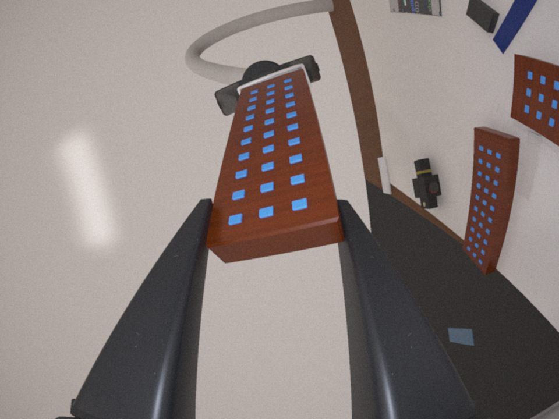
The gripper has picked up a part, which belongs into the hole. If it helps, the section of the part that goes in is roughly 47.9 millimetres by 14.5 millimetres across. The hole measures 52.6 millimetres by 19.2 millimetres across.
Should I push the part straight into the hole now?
No. Tilt the part's rear end 4.2° to the right and 19.8° toward the top of the picture, pivoting on its tip. Move the part 3 mm toward the bottom of the picture. Then push it straight in.
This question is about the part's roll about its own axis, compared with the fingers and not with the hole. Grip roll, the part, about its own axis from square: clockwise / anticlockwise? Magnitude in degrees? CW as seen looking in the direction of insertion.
Anticlockwise, 20.7°
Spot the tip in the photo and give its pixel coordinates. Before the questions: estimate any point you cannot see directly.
(275, 86)
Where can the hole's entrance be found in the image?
(275, 88)
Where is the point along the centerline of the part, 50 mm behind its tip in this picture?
(274, 118)
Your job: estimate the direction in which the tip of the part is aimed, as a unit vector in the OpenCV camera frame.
[0.00, -0.76, 0.65]
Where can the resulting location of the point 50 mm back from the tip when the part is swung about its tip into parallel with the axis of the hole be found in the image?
(281, 90)
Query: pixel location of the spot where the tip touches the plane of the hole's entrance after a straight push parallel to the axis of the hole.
(273, 85)
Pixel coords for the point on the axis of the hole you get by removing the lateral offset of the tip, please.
(276, 89)
